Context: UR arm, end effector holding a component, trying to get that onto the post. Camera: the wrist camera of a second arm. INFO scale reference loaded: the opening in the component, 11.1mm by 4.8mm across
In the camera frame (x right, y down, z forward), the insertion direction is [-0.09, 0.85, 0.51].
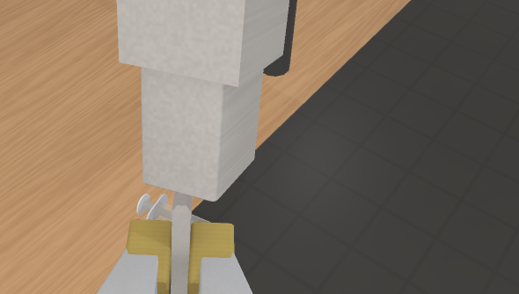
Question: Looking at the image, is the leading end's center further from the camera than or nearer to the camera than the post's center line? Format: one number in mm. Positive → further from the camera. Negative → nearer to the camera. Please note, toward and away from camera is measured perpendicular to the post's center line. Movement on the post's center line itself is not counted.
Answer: -8.1
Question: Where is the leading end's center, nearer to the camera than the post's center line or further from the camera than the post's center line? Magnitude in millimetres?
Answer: Nearer, 8.1 mm
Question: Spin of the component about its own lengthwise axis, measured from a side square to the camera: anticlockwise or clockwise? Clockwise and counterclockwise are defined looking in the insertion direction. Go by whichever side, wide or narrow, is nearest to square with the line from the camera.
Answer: Clockwise
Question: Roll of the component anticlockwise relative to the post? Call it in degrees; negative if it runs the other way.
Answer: -24
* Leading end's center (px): (201, 170)
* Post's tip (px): (182, 196)
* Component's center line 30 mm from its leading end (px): (209, 17)
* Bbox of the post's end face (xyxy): [177, 187, 188, 205]
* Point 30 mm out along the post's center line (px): (186, 64)
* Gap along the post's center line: 10.9 mm
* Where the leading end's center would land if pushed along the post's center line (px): (199, 215)
